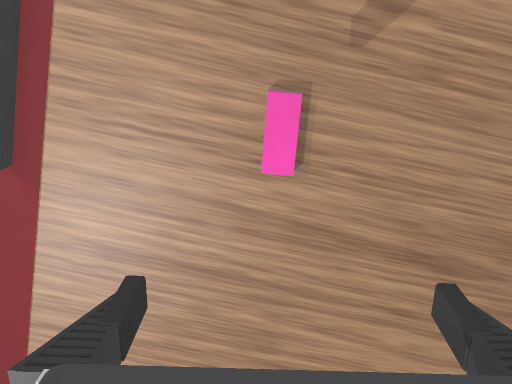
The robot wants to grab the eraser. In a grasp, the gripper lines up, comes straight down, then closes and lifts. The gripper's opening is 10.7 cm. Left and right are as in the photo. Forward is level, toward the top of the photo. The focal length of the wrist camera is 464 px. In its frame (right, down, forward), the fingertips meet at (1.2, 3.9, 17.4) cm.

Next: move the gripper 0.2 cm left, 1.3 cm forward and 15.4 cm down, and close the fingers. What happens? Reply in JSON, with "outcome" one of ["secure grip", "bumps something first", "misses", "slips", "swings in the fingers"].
{"outcome": "secure grip"}

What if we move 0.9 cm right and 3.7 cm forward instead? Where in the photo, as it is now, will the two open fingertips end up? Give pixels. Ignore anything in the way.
(165, 199) and (473, 205)

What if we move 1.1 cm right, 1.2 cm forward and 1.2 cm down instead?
(180, 249) and (455, 255)

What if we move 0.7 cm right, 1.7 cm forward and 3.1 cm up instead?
(141, 298) and (499, 307)

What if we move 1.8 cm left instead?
(98, 291) and (383, 298)

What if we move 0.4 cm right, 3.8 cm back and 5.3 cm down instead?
(186, 302) and (396, 307)

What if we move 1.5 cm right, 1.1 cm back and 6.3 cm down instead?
(208, 247) and (418, 251)

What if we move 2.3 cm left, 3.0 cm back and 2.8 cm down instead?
(117, 316) and (353, 322)
